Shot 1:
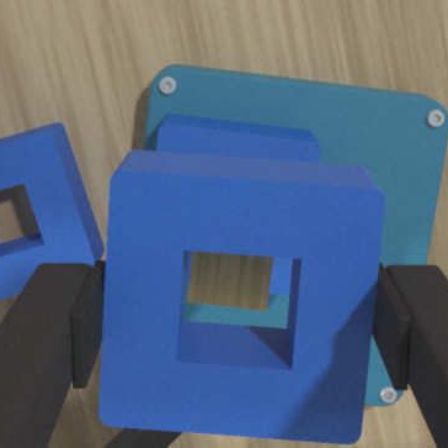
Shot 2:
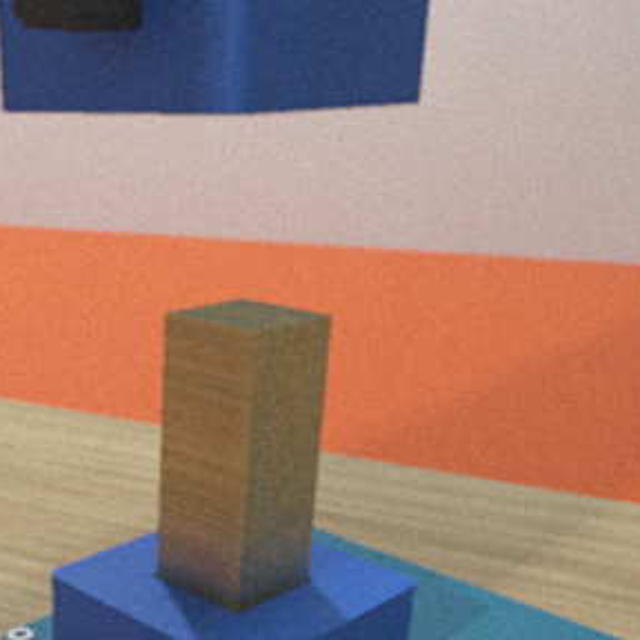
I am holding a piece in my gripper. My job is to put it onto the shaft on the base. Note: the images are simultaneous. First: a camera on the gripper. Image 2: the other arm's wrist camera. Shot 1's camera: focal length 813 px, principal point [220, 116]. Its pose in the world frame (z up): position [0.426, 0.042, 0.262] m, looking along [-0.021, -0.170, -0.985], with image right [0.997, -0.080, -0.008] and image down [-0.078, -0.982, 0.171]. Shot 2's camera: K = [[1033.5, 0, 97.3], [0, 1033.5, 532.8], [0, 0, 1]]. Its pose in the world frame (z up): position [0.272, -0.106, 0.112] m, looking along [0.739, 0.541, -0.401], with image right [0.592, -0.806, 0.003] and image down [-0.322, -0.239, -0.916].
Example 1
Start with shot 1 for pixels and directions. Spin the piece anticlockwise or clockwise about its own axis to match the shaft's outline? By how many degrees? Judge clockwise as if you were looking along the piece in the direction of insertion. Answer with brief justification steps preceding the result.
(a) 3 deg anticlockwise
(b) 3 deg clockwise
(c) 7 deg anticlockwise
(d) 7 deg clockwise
Across its leading end, its midline runs from [119, 266] to [358, 284]
Matched to the shaft, that would run from [119, 260] to [358, 290]
So it's rolled about 3° anticlockwise
Answer: b
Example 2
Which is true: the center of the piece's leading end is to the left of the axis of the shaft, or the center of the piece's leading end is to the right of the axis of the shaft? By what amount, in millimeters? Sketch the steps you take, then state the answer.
Leading end at [238, 275], shaft at [231, 268]
Gap along the axis ≈ 30.7 mm
Pushed straight on, it lands at [236, 227]
Its miss has a component of 6.4 px to the right
Scale that way ≈ 4.22 px/mm
Offset = 6.4 / 4.22 = 1.5 mm
Answer: 1.5 mm right
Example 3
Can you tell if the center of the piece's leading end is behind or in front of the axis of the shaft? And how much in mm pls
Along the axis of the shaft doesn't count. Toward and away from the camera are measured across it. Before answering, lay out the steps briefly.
Shot 1: leading end at [238, 275], shaft at [231, 268]
Shot 2: leading end at [210, 108], shaft at [248, 313]
Let g be the gap along the axis, d the offset away from shot 1's camera, and s the offset to the right in shot 1
s ≈ 1.5 mm
In shot 1 it looks 1.3 mm out along the axis: 0.35 g + 0.94 d - 0.01 s = 1.3
In shot 2 it looks 31.4 mm out along the axis: 0.98 g - 0.1 d + 0.17 s = 31.4
Solving: g = 30.8 mm, d = -10.1 mm
Answer: 10.1 mm in front
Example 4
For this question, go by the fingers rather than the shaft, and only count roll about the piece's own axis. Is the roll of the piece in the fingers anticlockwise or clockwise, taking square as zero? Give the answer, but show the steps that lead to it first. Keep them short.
Across its leading end, its midline runs from [119, 266] to [358, 284]
Square in the fingers, that would run from [119, 273] to [359, 276]
So it's rolled about 4° clockwise
Answer: clockwise
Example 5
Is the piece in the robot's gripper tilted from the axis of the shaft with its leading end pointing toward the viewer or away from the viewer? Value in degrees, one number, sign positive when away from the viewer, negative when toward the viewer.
+1
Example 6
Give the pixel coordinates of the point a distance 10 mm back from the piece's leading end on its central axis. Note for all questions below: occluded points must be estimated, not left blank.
[238, 293]
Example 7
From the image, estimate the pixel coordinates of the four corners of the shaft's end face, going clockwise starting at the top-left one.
[196, 225], [276, 234], [266, 311], [186, 301]
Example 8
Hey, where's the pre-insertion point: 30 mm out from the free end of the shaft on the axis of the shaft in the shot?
[232, 321]
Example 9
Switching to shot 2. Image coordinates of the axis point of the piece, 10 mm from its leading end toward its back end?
[211, 37]
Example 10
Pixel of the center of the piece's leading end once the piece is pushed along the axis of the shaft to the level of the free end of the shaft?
[201, 304]
